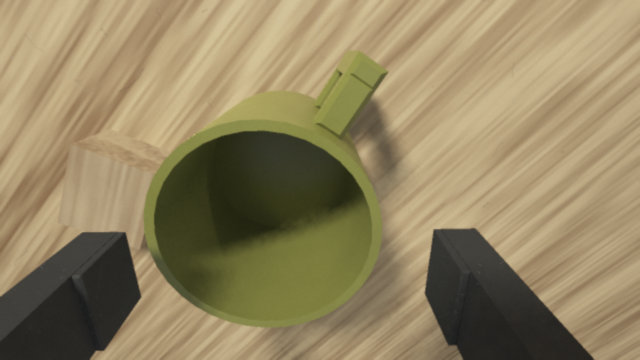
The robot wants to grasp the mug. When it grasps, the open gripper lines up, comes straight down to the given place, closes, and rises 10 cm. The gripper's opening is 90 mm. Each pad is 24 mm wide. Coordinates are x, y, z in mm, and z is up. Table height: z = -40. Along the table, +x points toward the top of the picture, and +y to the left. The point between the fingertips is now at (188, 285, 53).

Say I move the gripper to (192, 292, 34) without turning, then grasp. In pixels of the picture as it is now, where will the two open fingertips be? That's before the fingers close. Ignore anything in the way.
(140, 222) and (392, 220)

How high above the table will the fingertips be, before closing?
74 mm

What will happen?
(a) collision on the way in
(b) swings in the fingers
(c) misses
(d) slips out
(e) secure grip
e

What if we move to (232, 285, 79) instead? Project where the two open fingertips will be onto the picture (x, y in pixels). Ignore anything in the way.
(14, 149) and (500, 147)

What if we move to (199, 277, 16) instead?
(194, 183) and (420, 181)

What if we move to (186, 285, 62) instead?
(120, 291) and (437, 287)

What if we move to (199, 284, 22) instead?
(172, 191) and (407, 189)
